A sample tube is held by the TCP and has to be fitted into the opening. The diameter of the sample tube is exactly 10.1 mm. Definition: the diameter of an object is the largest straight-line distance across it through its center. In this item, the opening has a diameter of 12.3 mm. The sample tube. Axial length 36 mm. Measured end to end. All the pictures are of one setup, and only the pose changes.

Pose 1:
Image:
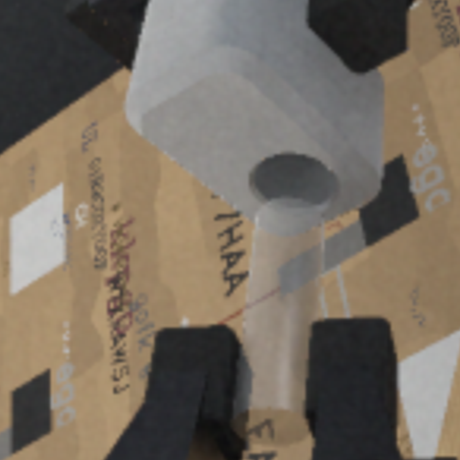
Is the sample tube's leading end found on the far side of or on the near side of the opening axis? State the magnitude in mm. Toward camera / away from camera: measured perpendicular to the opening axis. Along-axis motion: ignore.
0.0 mm

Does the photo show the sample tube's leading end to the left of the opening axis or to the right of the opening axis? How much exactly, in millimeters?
0.0 mm

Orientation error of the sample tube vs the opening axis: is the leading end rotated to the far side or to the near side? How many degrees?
0°

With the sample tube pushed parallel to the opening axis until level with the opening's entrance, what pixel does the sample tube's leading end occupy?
(294, 185)

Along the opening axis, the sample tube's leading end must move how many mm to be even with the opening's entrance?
6.6 mm

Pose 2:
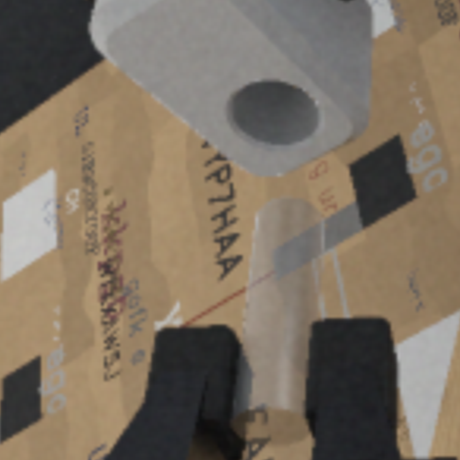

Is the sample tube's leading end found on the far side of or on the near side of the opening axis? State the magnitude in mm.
13.2 mm to the far side

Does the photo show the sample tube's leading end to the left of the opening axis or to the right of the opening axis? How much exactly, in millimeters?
3.7 mm right

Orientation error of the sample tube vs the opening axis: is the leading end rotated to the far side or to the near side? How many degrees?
0°

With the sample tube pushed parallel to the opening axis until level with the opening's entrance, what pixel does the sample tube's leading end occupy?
(294, 184)

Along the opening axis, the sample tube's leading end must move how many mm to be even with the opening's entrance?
6.8 mm

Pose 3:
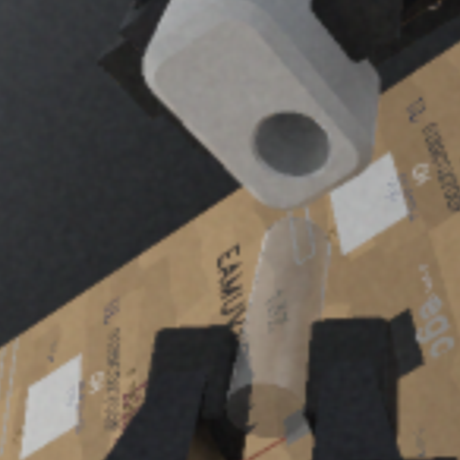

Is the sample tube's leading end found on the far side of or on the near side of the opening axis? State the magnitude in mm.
2.6 mm to the far side

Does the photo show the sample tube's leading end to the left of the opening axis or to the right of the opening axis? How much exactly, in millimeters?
3.7 mm right

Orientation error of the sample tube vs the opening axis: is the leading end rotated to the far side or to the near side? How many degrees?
0°

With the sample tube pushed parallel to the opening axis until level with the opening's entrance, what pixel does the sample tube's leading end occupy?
(312, 165)

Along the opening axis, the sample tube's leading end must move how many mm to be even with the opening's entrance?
21.4 mm

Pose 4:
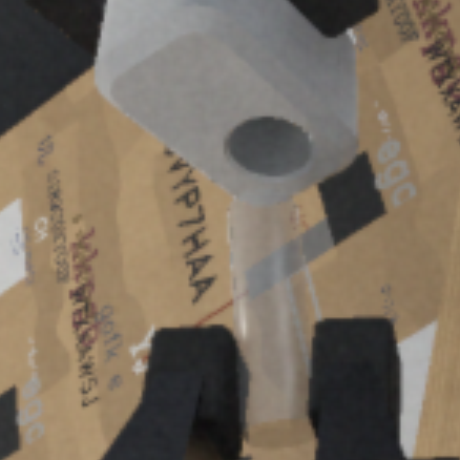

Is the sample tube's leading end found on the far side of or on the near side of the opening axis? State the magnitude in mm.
1.5 mm to the far side

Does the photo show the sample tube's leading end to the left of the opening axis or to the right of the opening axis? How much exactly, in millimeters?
0.7 mm left

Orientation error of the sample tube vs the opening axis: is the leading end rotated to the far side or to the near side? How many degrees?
8° to the near side

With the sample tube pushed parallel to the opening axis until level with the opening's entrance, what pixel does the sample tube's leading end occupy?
(265, 157)

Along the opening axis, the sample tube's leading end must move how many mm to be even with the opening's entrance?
10.1 mm

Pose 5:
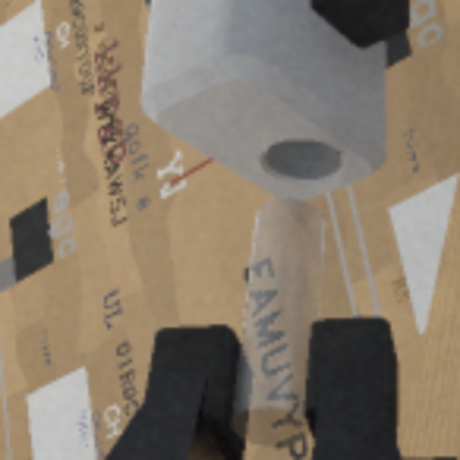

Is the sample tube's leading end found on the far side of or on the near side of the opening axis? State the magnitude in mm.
7.3 mm to the near side

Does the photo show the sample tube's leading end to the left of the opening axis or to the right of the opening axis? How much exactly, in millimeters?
1.6 mm left

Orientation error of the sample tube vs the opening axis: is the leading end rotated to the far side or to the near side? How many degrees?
12° to the far side

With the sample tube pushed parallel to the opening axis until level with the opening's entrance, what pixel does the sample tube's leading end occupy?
(294, 137)

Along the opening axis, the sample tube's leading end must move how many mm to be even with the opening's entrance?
14.1 mm

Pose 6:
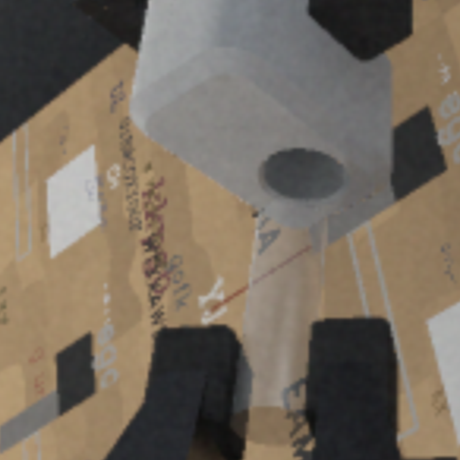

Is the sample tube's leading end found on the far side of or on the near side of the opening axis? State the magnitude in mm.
1.5 mm to the far side

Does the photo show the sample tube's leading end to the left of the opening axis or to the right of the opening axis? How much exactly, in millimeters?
1.2 mm left

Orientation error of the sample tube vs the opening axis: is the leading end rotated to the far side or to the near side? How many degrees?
4° to the far side

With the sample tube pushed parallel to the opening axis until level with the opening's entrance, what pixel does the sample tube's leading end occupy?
(295, 184)

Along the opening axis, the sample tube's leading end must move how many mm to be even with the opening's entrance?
6.7 mm

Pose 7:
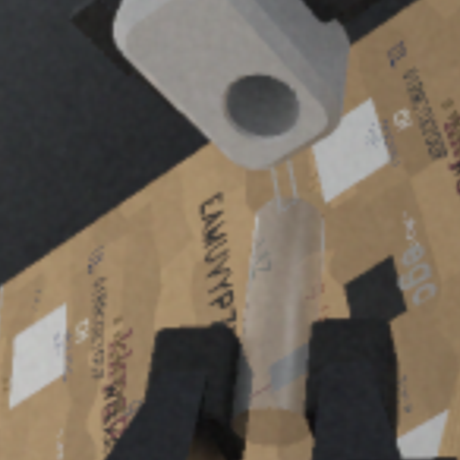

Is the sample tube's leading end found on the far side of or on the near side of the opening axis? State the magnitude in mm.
2.7 mm to the near side

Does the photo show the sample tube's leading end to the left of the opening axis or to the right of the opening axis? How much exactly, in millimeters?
7.2 mm right

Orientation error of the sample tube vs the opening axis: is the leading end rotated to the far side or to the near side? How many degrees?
10° to the near side

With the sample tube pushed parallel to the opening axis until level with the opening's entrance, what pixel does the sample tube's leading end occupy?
(308, 104)

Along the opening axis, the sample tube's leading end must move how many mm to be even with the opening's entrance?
30.3 mm
